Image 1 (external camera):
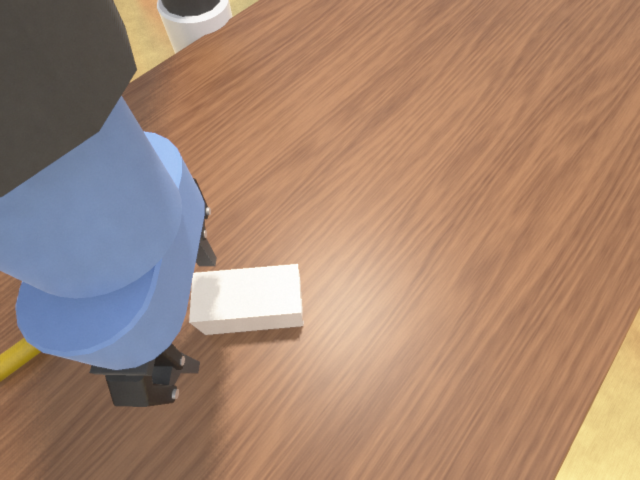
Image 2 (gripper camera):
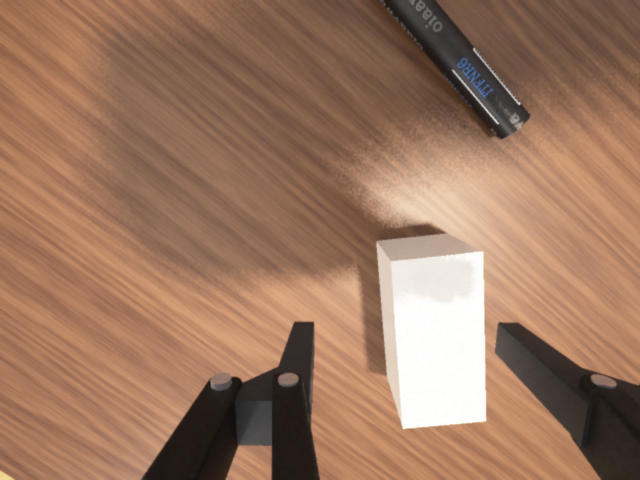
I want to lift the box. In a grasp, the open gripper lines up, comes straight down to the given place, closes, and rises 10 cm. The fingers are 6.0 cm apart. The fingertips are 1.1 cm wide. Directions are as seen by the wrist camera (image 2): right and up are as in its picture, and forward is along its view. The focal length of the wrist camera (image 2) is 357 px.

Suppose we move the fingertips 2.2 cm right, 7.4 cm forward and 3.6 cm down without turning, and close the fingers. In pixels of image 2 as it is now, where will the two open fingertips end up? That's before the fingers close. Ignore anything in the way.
[358, 367] and [470, 367]

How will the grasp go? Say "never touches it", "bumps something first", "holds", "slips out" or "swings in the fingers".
holds
